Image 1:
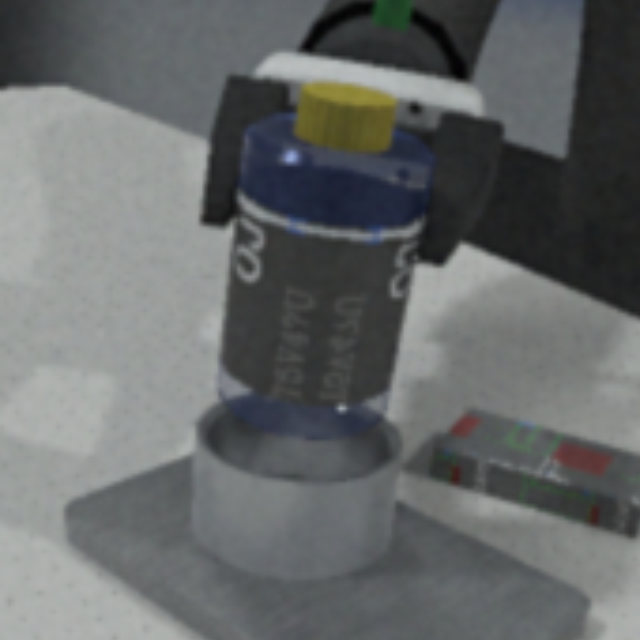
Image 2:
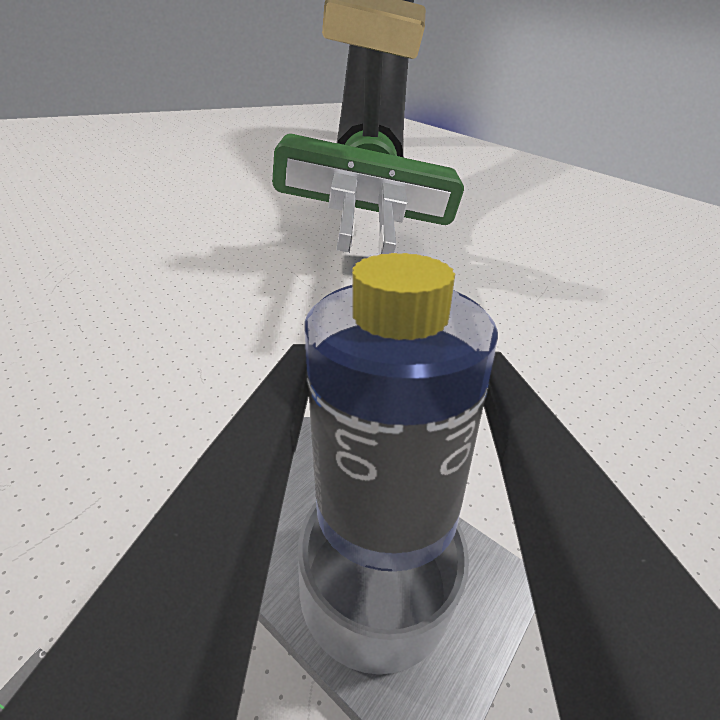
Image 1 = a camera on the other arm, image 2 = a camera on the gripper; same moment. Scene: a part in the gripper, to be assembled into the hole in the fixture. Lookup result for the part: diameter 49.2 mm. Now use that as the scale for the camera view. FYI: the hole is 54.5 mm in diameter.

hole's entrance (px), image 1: [299, 432]
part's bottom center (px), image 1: [301, 397]
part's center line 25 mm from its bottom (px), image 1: [313, 318]
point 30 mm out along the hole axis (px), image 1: [307, 337]
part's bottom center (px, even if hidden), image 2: [386, 508]
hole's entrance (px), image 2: [383, 544]
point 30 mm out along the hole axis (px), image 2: [393, 495]
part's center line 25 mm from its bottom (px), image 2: [390, 457]
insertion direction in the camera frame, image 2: [-0.07, 0.78, 0.62]
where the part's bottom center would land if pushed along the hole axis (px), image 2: [382, 529]
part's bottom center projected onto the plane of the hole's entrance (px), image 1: [297, 441]
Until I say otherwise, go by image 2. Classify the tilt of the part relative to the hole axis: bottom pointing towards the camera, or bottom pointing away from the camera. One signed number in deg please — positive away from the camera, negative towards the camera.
-4
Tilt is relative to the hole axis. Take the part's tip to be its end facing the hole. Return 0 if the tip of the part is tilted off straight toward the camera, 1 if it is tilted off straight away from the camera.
0
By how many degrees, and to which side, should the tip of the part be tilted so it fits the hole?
4° to the left
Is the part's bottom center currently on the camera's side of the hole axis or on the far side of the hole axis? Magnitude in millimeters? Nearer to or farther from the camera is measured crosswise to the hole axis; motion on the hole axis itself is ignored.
5.8 mm to the far side
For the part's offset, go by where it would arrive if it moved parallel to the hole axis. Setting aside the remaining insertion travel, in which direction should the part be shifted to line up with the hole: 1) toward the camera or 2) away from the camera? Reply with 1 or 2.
1
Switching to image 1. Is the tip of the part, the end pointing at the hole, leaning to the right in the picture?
No
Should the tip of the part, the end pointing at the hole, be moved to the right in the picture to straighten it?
Yes
